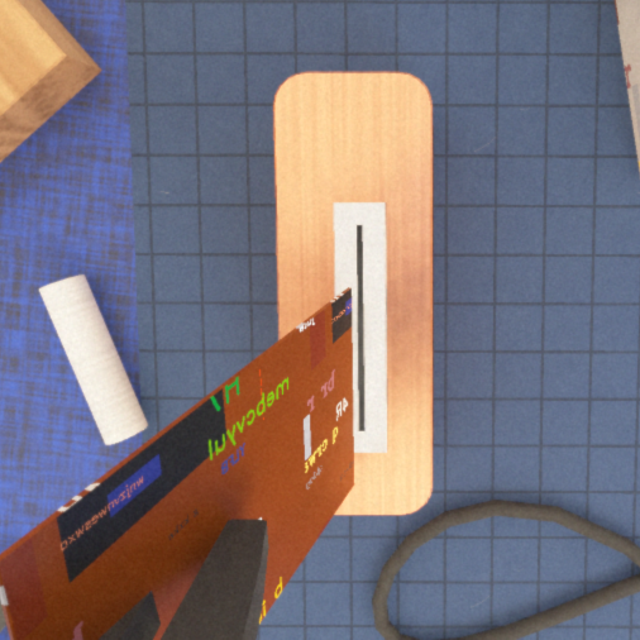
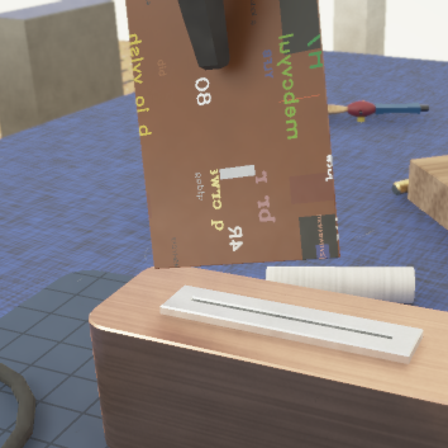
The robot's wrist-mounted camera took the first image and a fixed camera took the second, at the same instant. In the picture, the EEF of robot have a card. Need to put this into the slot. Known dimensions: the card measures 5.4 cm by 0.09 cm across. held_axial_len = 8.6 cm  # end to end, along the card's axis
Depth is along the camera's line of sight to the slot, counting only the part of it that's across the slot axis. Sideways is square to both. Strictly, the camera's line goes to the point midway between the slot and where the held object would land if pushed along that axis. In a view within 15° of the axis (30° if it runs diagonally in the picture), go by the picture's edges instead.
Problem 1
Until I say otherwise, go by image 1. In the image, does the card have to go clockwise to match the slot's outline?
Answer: No.
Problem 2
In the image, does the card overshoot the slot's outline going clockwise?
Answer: Yes.
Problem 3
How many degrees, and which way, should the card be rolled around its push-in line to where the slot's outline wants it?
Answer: 4° counterclockwise.
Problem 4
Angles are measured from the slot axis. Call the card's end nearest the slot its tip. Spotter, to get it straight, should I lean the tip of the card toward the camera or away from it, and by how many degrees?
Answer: Away from the camera, 20°
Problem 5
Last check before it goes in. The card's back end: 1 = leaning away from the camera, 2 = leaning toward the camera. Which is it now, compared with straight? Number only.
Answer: 1
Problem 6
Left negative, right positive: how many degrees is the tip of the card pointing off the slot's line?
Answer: 9°
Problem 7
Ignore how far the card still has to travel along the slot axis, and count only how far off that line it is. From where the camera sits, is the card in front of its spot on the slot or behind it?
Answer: behind
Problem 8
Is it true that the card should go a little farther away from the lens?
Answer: No
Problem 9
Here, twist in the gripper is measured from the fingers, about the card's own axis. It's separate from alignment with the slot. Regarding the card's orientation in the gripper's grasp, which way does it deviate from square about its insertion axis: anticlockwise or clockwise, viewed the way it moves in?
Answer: Clockwise
